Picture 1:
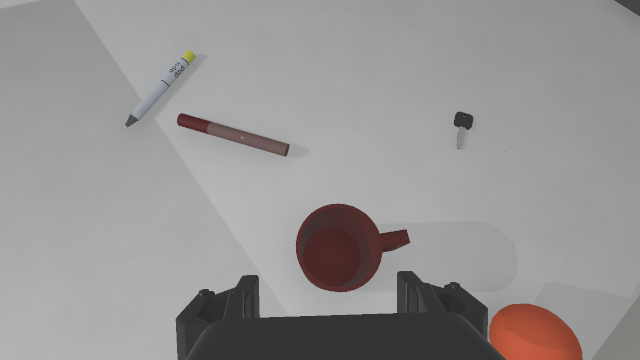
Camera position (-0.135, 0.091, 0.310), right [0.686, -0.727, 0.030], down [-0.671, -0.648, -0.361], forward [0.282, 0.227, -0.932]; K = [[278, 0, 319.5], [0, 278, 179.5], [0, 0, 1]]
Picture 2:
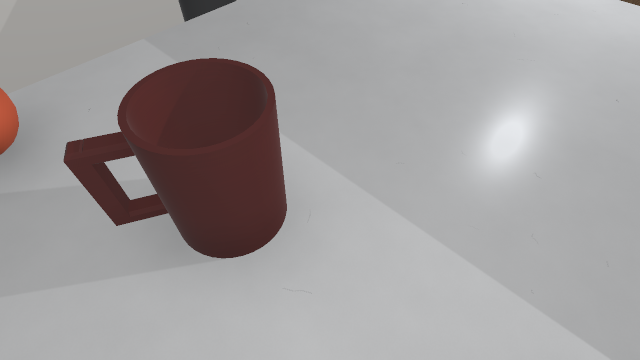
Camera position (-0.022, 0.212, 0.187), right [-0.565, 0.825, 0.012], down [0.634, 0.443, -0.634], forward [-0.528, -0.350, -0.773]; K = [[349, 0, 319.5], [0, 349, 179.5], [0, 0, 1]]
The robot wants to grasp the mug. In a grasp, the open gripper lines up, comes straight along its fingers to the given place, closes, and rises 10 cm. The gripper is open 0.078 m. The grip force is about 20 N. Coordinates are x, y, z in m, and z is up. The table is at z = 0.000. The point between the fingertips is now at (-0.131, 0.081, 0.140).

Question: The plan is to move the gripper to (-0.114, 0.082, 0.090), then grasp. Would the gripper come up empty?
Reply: Yes.

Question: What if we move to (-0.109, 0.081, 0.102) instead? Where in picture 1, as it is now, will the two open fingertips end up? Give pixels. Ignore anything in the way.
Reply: (291, 270) and (400, 267)
